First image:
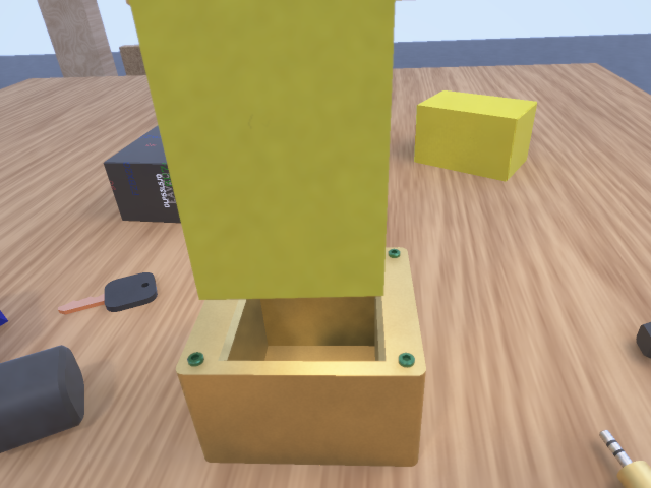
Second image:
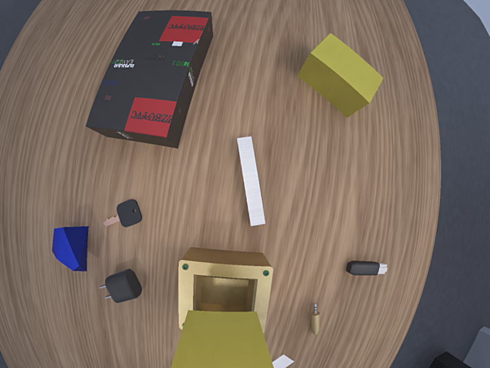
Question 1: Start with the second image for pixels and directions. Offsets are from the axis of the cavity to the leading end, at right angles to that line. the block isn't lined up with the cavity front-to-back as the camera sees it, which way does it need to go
forward, toward the camera

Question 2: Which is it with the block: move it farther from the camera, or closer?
Move it closer to the camera, 11 mm.

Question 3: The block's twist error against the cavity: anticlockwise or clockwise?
The twist error is anticlockwise.

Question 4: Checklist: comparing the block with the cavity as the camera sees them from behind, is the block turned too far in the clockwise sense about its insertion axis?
No

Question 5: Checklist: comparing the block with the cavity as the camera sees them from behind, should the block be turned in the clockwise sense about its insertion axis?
Yes
